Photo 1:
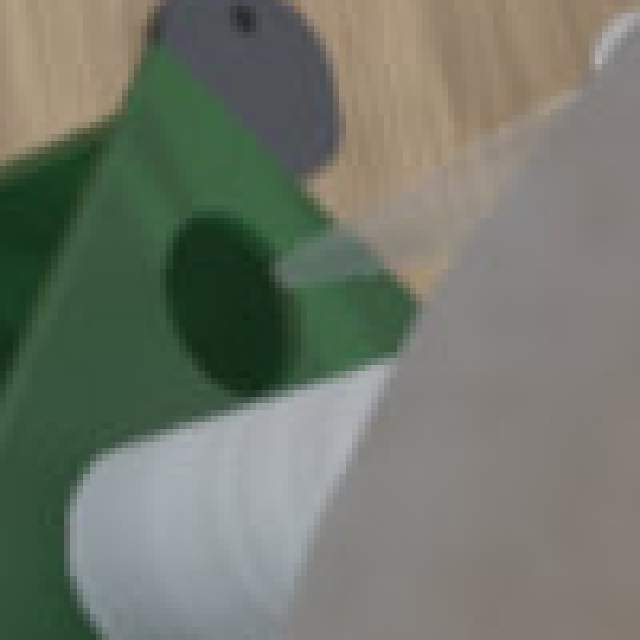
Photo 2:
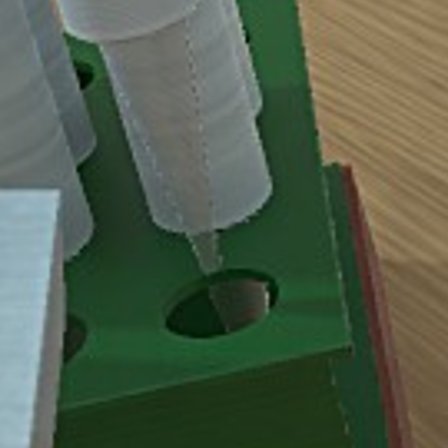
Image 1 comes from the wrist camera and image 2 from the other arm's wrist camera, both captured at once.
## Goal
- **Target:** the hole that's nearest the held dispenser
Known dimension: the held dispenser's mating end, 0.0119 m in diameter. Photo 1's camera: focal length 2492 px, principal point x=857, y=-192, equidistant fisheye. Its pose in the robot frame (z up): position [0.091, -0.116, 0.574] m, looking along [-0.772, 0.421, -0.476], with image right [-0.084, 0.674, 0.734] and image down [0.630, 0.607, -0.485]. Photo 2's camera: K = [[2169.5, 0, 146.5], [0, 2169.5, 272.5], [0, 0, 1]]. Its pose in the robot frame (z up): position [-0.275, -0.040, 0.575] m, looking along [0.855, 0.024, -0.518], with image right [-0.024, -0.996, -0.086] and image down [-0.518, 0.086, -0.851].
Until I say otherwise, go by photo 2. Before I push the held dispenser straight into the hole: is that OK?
Yes. It's lined up and straight, so slide it straight in.
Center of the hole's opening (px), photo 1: x=234, y=304
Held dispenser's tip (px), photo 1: x=286, y=272
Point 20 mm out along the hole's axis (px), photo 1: x=415, y=237
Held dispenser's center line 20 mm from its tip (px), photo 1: x=473, y=202
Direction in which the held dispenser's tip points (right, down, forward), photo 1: [-0.84, 0.37, 0.40]
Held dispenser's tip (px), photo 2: x=212, y=268
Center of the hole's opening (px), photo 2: x=219, y=302
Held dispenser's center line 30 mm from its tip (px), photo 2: x=153, y=67
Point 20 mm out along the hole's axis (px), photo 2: x=182, y=174
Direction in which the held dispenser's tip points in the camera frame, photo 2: [0.26, 0.82, 0.50]
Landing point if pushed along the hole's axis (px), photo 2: x=223, y=305
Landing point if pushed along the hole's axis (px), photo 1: x=234, y=292
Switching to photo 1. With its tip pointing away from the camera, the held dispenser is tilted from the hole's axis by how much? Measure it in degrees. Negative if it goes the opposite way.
0
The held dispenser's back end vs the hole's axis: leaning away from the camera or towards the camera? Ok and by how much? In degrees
0°
